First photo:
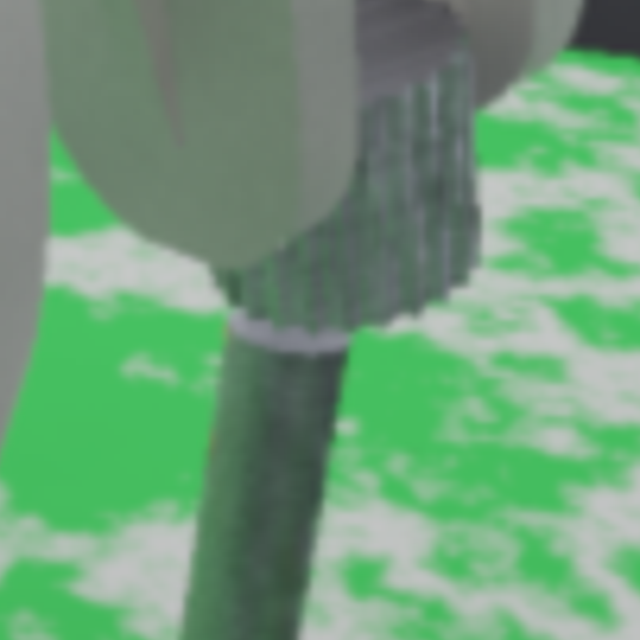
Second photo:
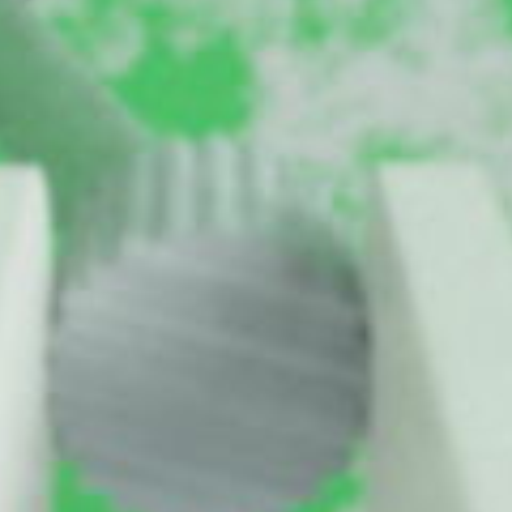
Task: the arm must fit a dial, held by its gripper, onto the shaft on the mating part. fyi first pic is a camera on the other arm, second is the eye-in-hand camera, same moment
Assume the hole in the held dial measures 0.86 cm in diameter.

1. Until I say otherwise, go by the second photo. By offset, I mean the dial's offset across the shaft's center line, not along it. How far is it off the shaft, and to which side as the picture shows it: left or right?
2.6 mm to the right
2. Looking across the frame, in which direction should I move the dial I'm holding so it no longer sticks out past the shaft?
To the left.
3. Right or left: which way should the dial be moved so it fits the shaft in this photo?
left
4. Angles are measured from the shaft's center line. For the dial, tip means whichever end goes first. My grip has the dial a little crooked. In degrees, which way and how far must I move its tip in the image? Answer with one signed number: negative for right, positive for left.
17.7°
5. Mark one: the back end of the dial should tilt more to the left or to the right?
right
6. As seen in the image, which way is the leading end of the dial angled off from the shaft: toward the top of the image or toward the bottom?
bottom
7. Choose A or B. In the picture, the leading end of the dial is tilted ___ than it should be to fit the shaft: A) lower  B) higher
A
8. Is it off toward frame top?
No
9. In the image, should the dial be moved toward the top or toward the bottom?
Top
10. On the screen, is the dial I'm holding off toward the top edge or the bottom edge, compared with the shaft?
bottom
